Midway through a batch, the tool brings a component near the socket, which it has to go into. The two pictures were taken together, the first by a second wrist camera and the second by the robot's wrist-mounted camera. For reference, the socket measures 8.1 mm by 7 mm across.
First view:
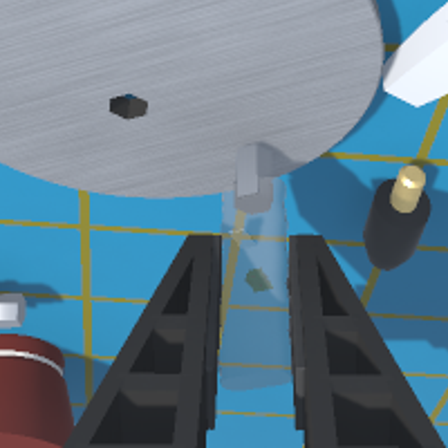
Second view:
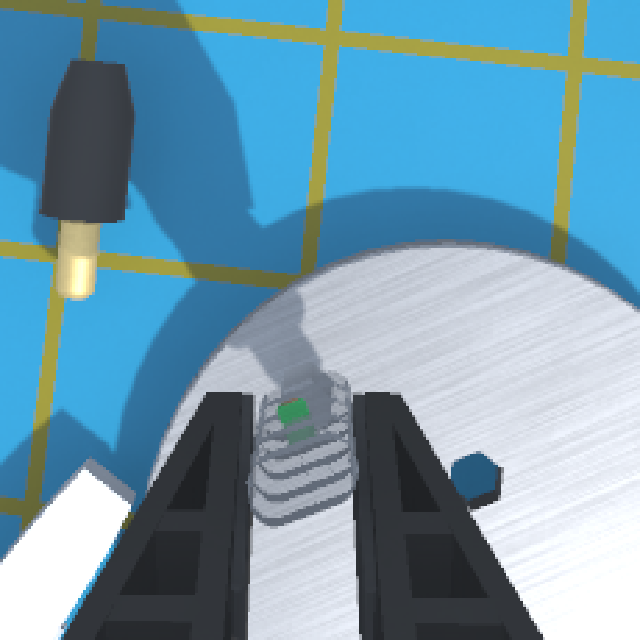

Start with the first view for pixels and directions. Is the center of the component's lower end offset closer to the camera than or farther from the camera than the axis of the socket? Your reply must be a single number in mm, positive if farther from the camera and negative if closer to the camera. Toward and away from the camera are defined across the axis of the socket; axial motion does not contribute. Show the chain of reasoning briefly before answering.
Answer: The first view: tip at (253, 154), socket at (128, 106)
The second view: tip at (306, 388), socket at (475, 481)
Let g be the gap along the axis, d the offset away from the first view's camera, and s the offset to the right in the first view
s ≈ 23.9 mm
In the first view it looks 6.5 mm out along the axis: 0.81 g + 0.59 d - 0.05 s = 6.5
In the second view it looks -18.5 mm out along the axis: 0.31 g - 0.85 d - 0.43 s = -18.5
Solving: g = 1.9 mm, d = 10.4 mm
Answer: 10.4

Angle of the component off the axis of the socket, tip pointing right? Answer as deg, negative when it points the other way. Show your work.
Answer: Tip at (253, 154)
30 mm back along its center line: (255, 309)
If it were straight, that would be at (252, 309)
The difference has a component of 2.1 px right
At about 5.99 px/mm, that's 2.1 / 5.99 = 0.4 mm
Its back end leans asin(0.4 / 30) = 1° that way, so its tip points left
Answer: -1
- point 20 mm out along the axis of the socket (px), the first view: (116, 204)
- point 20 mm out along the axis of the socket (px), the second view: (497, 533)
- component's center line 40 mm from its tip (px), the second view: (302, 485)
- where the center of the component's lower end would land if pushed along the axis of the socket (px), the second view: (306, 385)
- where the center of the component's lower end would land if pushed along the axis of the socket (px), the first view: (253, 146)
